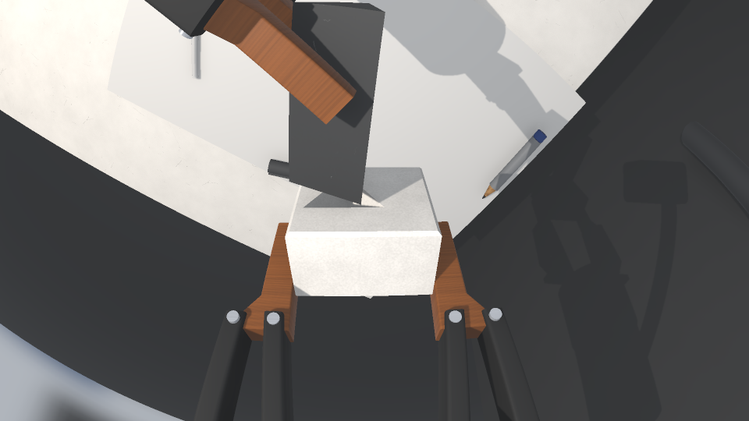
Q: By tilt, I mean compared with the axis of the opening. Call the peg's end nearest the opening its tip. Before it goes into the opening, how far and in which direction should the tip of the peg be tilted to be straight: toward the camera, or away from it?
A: 4° toward the camera
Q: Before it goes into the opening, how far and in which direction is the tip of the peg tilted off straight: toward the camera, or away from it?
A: 4° away from the camera
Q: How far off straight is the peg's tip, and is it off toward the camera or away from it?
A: 4°, away from the camera
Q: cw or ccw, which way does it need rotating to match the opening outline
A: ccw
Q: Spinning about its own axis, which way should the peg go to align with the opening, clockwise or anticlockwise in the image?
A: It should go anticlockwise.
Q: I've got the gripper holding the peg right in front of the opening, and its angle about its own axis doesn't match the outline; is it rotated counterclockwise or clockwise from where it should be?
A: It's rotated 22° clockwise from where it should be.
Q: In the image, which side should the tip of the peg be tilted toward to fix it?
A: Right
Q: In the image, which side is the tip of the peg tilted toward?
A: Left
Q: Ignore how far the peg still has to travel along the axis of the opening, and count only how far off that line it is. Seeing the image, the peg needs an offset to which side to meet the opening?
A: The right
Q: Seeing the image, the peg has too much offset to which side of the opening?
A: The left
